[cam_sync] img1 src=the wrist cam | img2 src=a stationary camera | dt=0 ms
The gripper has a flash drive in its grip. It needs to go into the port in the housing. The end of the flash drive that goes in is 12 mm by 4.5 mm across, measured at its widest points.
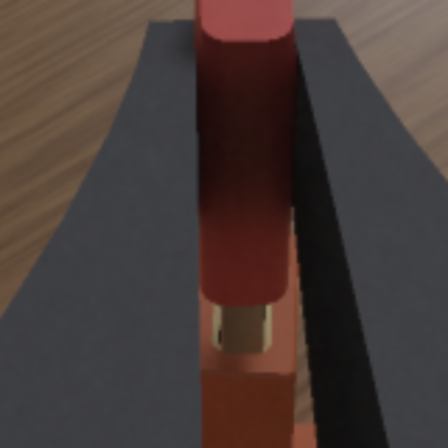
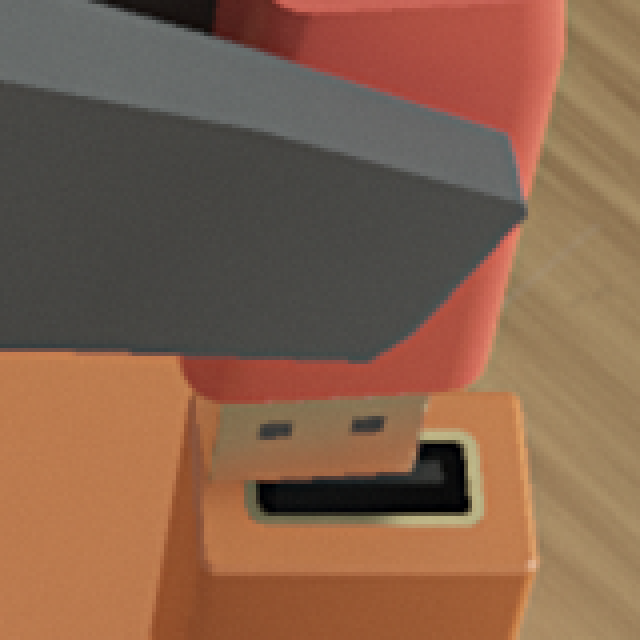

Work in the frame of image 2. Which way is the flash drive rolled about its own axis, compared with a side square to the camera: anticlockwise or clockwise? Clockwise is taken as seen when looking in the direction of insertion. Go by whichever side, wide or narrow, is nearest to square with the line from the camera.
Anticlockwise
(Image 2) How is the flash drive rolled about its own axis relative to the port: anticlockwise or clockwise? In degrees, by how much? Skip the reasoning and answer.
Anticlockwise, 4.2°
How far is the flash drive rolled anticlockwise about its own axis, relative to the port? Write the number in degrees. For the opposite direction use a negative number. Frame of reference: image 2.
+4.2
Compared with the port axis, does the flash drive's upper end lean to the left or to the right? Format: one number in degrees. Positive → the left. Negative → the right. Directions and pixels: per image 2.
0.0
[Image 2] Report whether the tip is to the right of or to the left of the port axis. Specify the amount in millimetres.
Left, 3.6 mm
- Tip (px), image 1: (240, 307)
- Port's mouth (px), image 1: (243, 298)
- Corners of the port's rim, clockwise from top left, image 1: (223, 251), (267, 253), (264, 347), (218, 345)
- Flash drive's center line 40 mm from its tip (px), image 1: (244, 50)
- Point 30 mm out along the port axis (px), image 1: (246, 118)
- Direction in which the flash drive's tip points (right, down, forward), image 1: [0.01, 0.74, 0.68]
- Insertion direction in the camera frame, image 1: [0.01, 0.74, 0.68]
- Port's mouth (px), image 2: (361, 477)
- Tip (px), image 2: (305, 445)
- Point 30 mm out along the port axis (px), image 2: (424, 193)
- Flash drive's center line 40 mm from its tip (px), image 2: (385, 47)
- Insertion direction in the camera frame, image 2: [-0.04, 0.63, 0.78]
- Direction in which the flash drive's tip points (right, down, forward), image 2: [-0.04, 0.63, 0.78]
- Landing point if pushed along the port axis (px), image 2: (299, 474)
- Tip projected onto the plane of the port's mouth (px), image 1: (240, 325)
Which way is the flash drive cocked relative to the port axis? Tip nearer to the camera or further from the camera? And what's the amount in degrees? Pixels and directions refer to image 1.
0.0°
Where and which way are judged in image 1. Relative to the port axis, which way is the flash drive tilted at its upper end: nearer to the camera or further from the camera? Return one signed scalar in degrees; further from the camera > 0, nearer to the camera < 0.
0.0
